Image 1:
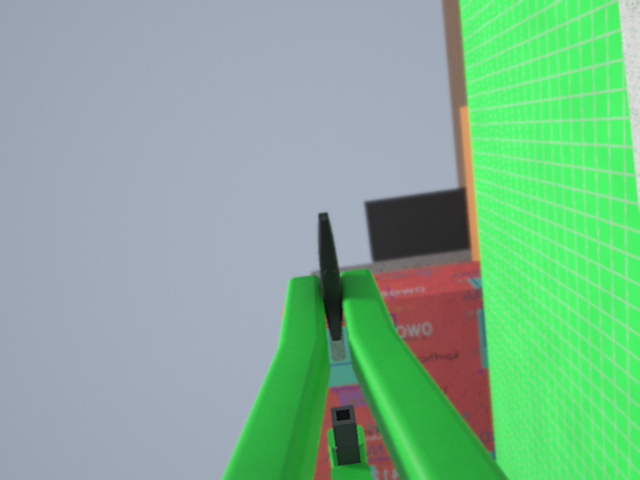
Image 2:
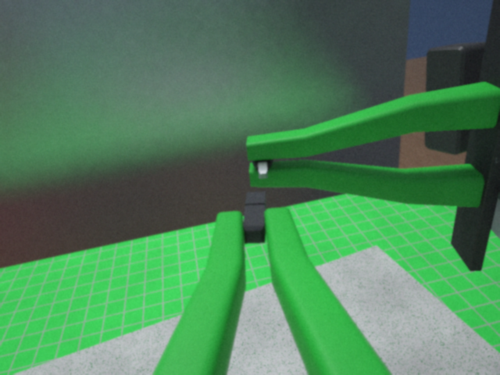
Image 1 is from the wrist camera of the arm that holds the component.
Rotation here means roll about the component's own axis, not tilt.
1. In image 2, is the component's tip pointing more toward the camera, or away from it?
Toward
